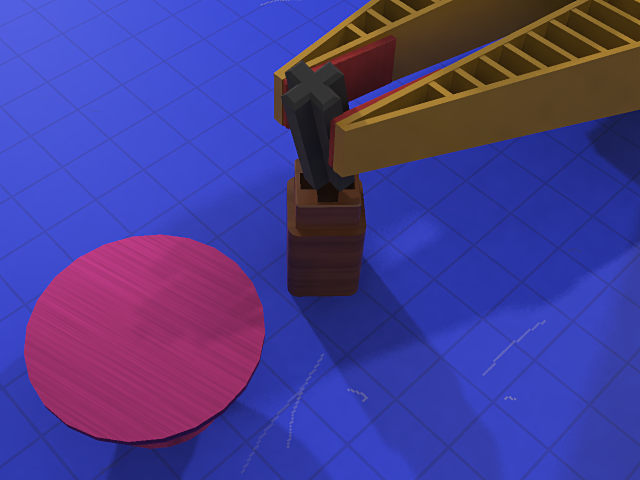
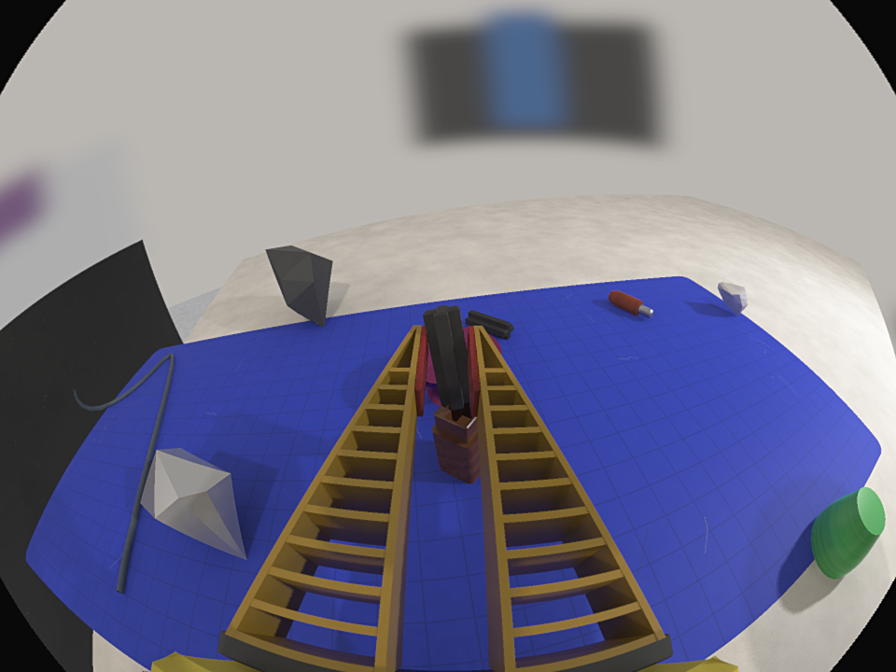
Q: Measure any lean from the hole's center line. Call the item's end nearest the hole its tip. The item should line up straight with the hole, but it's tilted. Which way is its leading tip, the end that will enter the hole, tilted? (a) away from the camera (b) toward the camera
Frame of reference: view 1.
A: a
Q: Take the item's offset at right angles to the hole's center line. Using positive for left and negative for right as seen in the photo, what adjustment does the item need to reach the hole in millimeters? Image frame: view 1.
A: +1 mm
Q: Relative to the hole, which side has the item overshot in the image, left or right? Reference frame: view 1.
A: Right
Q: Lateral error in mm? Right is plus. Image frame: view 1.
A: 1 mm
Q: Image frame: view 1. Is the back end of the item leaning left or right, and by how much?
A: Left, 8°
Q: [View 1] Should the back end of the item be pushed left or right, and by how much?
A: Right, 8°
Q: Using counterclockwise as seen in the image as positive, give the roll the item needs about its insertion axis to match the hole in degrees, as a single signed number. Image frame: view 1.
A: -35
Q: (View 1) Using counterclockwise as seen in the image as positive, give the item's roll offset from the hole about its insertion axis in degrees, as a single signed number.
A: 35
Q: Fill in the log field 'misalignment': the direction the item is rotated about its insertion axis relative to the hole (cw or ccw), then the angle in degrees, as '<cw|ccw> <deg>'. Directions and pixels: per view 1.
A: ccw 35
